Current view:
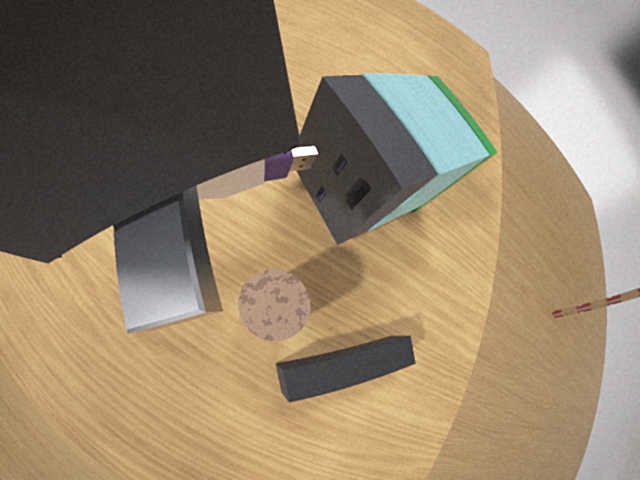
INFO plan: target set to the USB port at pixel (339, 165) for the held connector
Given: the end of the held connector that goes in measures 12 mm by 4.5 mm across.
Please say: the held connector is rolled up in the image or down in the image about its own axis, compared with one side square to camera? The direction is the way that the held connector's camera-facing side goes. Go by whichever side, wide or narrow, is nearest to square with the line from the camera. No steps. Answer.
Up

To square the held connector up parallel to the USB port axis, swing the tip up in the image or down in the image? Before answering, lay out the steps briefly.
Tip at x=312, y=157
20 mm back along its center line: x=269, y=163
If it were straight, that would be at x=272, y=169
The difference has a component of 7.1 px up in the image
At about 2.31 px/mm, that's 7.1 / 2.31 = 3.1 mm
Its tail end leans asin(3.1 / 20) = 9° that way, so its tip points down in the image
=> Up

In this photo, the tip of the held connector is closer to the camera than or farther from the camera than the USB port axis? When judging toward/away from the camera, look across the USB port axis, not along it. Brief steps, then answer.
Tip at x=312, y=157, USB port at x=339, y=165
Gap along the axis ≈ 10.9 mm
Pushed straight in, it lands at x=332, y=152
Its miss has a component of 3.4 px farther from the camera
Scale that way ≈ 1.17 px/mm
Offset = 3.4 / 1.17 = 2.9 mm
=> Farther

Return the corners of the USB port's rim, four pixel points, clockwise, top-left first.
x=341, y=152, x=347, y=161, x=337, y=176, x=332, y=168

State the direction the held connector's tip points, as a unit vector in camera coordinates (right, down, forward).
[0.90, -0.22, 0.37]
